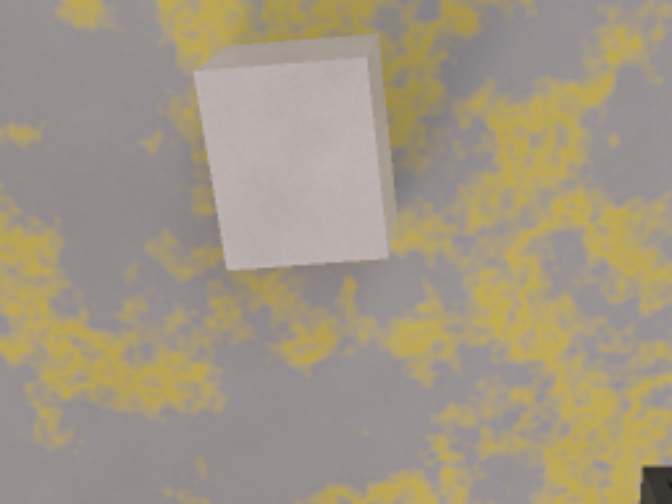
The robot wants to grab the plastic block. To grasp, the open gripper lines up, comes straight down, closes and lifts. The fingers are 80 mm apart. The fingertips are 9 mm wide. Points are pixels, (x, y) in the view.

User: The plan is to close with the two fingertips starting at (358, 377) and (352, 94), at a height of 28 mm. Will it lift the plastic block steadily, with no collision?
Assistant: No
